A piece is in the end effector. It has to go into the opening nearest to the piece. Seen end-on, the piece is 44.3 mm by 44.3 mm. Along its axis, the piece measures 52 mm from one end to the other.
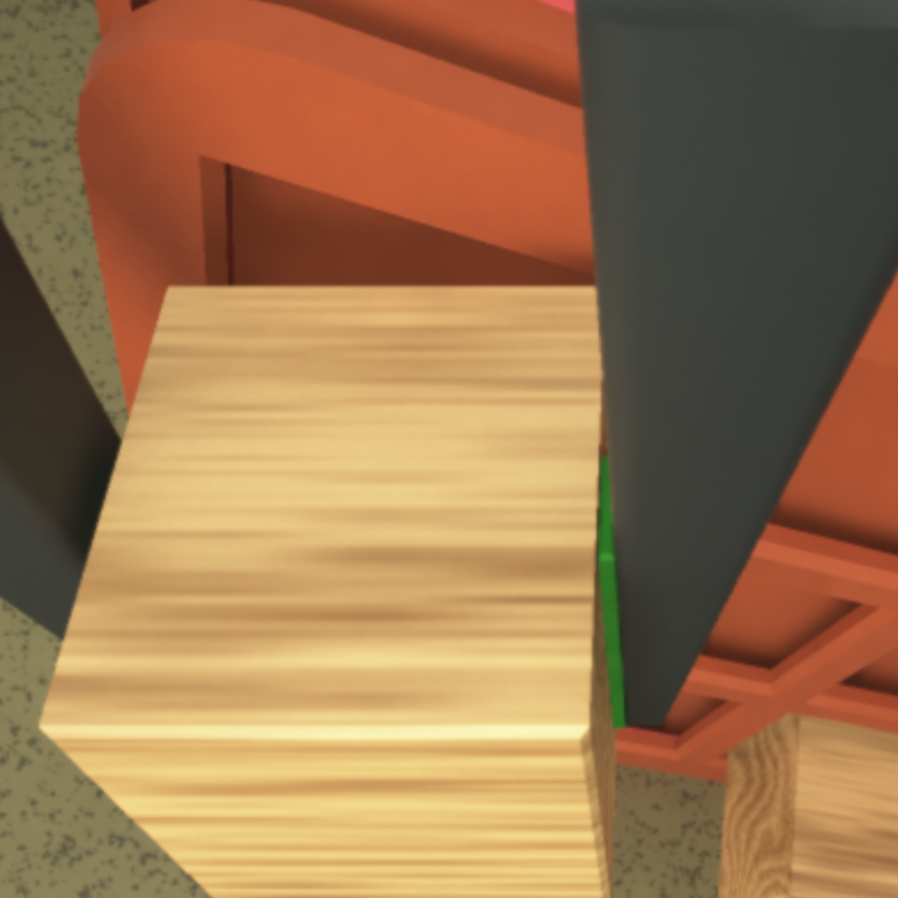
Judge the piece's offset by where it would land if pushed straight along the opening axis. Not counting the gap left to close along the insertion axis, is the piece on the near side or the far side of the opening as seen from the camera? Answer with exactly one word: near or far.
near
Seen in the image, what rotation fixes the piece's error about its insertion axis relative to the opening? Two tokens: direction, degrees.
clockwise 20
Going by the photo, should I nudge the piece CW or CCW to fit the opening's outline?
Nudge it 20° CW.
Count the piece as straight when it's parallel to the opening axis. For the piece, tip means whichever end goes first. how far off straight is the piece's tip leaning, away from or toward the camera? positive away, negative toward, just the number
+12°
